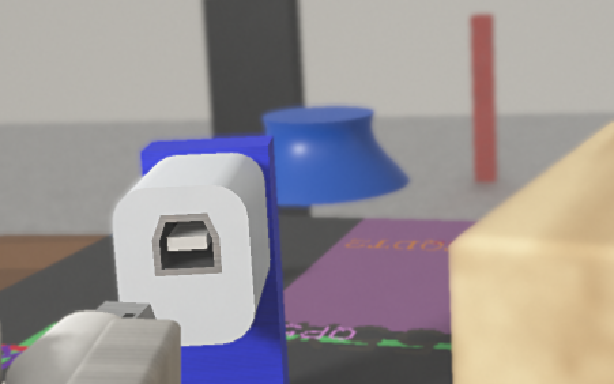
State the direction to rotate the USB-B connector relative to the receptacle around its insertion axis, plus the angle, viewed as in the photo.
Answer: counterclockwise, 5°
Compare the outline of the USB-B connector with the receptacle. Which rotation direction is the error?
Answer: Clockwise
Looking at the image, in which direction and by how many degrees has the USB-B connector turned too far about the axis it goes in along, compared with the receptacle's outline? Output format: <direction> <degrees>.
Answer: clockwise 5
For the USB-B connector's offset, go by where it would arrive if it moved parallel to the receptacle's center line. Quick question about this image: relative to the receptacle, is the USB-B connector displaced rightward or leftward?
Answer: It's displaced leftward.
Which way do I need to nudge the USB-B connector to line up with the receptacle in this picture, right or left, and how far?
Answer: Right, 0.6 mm
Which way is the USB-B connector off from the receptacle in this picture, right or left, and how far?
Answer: Left, 0.6 mm
